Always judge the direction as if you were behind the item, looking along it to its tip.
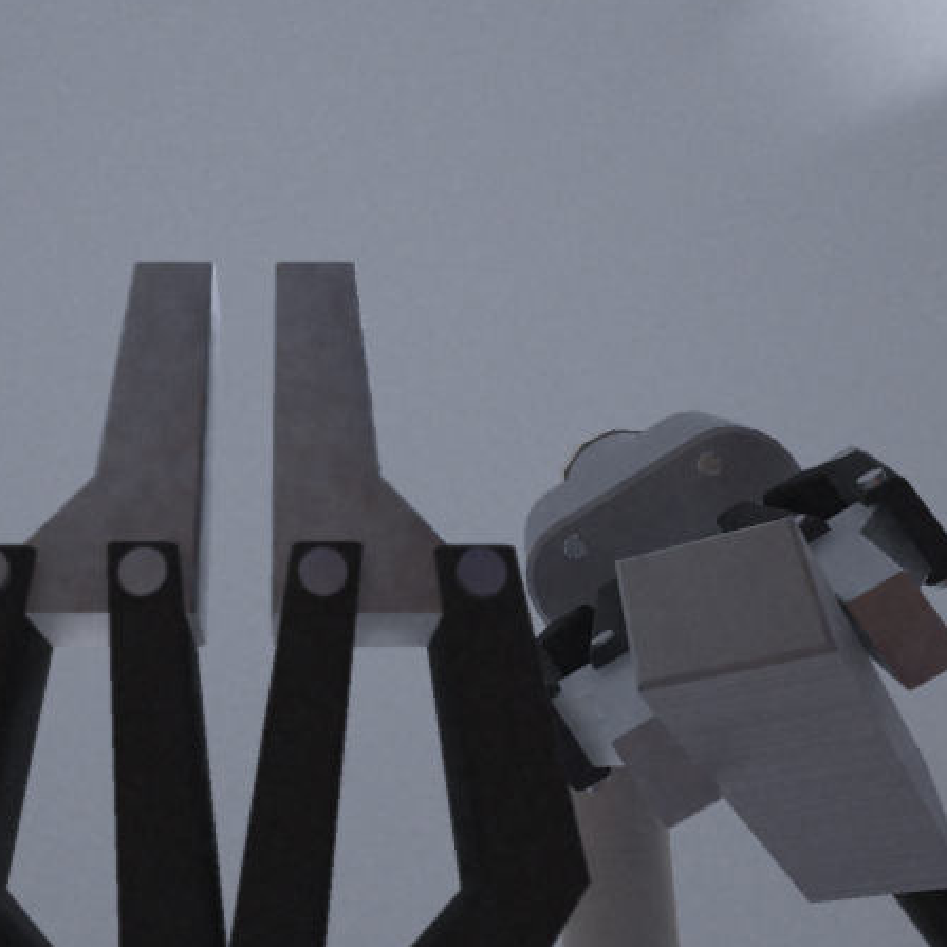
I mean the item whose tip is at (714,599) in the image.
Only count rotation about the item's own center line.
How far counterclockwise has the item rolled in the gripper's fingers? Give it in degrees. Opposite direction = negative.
20
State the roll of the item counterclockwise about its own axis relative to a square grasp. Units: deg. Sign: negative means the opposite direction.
20
